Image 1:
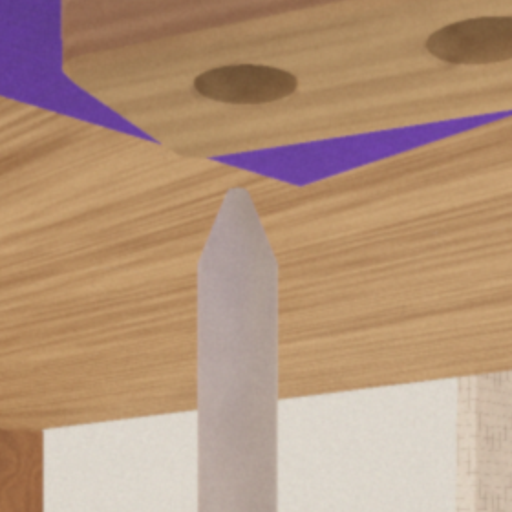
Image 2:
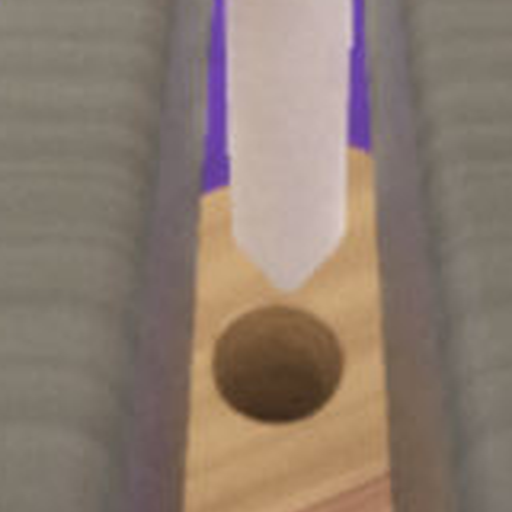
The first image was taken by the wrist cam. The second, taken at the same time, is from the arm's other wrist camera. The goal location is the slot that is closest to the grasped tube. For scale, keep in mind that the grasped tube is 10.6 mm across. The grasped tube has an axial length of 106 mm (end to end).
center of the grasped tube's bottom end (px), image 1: (237, 191)
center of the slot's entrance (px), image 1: (245, 88)
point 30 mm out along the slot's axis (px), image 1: (245, 326)
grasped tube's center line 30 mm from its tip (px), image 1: (237, 425)
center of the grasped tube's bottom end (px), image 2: (288, 280)
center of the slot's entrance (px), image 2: (277, 359)
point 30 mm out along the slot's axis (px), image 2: (276, 177)
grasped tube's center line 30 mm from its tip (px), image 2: (288, 81)
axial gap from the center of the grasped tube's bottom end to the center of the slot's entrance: 12.6 mm
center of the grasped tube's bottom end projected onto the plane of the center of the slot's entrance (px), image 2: (287, 352)
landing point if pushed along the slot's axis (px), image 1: (237, 90)
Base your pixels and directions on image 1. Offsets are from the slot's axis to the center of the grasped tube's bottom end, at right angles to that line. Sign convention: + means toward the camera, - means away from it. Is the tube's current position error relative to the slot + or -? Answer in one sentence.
The error is -.
